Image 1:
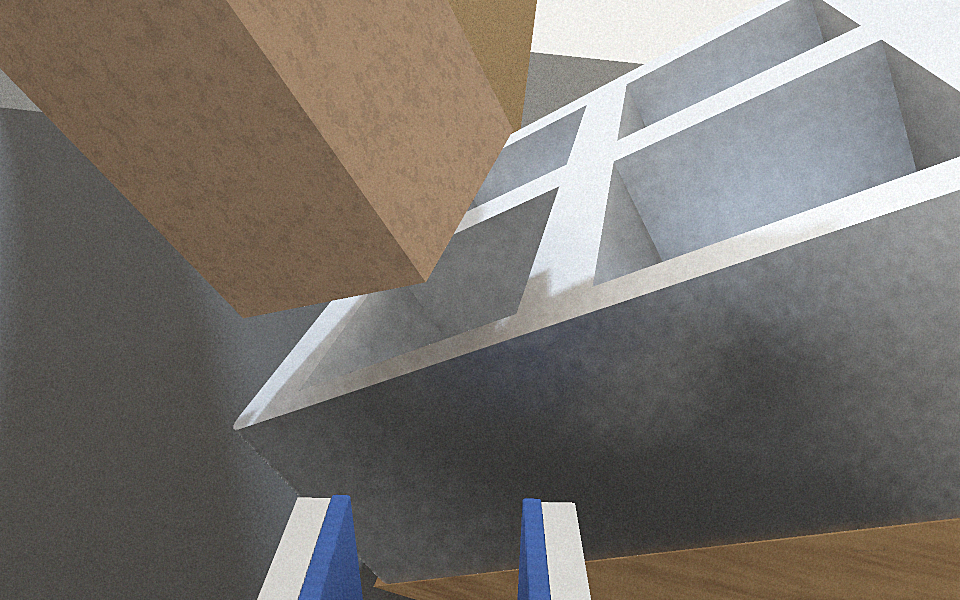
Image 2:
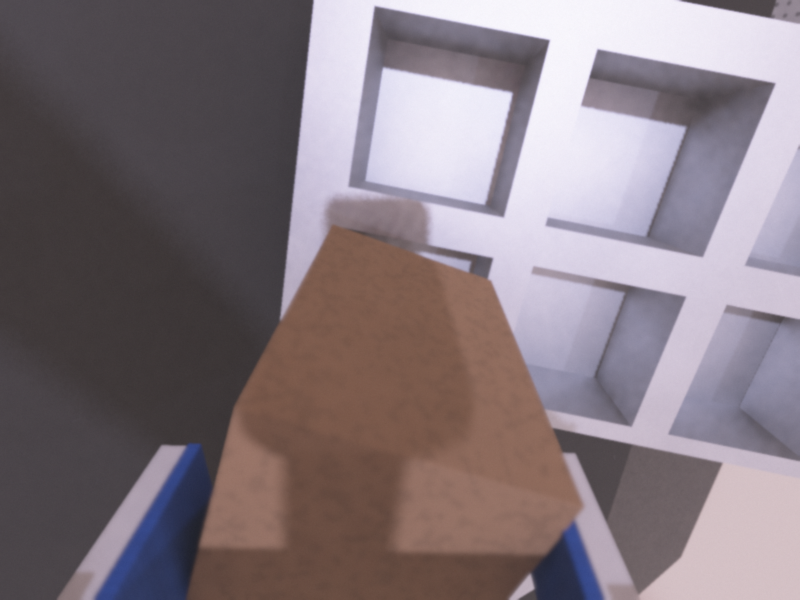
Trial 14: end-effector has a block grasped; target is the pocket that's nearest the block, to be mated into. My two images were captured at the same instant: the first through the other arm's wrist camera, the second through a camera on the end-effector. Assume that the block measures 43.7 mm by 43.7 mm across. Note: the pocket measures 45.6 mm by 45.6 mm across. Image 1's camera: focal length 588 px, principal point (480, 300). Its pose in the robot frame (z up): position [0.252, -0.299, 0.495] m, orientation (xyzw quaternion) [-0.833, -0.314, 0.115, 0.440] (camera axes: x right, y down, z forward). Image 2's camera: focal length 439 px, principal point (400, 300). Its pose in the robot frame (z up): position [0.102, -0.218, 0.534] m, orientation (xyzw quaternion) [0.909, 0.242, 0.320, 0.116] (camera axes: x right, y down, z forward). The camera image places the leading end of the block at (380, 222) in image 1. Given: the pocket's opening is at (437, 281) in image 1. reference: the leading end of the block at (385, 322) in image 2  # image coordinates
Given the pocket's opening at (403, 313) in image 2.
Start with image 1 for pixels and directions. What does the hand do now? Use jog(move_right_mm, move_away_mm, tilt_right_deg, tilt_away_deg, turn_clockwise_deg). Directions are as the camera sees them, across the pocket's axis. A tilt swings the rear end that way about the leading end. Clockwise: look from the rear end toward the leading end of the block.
jog(2.5, -4.0, 0, 9, -10)

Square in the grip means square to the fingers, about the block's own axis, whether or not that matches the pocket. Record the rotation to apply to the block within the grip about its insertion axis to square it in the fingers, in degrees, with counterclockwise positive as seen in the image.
+20°
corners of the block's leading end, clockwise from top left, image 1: (353, 185), (513, 130), (425, 282), (243, 318)
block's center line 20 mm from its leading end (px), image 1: (315, 130)
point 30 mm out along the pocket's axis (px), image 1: (344, 145)
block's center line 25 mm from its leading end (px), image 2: (380, 376)
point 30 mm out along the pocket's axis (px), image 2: (394, 354)
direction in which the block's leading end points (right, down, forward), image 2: [0.02, -0.45, 0.90]
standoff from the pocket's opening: 15 mm
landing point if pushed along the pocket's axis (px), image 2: (391, 305)
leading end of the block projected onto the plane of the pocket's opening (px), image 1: (423, 283)

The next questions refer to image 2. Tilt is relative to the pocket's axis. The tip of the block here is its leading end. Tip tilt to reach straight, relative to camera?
7° away from the camera.

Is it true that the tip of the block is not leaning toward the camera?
No
